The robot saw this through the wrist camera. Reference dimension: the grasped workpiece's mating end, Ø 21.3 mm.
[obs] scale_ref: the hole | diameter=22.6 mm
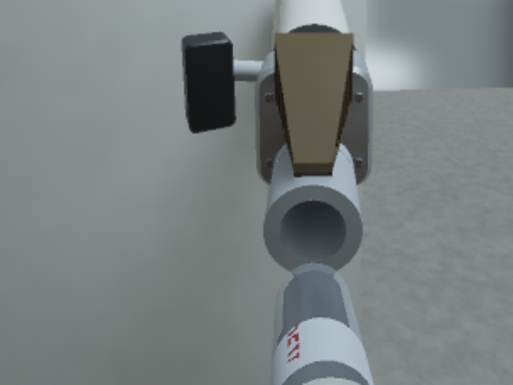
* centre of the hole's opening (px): (313, 231)
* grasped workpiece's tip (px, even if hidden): (312, 303)
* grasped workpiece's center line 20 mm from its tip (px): (316, 346)
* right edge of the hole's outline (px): (346, 231)
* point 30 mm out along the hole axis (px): (312, 307)
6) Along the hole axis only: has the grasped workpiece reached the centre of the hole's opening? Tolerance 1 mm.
no
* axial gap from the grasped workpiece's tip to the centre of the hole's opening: 26.3 mm
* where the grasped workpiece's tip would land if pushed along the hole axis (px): (313, 237)
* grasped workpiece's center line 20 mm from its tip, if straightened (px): (312, 374)
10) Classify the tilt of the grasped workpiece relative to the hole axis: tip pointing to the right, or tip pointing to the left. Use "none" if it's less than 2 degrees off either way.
left
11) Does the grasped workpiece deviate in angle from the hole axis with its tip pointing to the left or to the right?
left
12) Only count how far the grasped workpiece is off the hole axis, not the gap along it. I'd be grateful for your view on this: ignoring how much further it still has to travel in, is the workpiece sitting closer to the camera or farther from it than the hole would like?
farther
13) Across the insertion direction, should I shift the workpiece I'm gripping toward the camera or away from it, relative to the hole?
I should shift it toward the camera.
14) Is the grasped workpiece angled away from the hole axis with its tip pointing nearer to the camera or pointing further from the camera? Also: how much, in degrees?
19 degrees further
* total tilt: 19 degrees
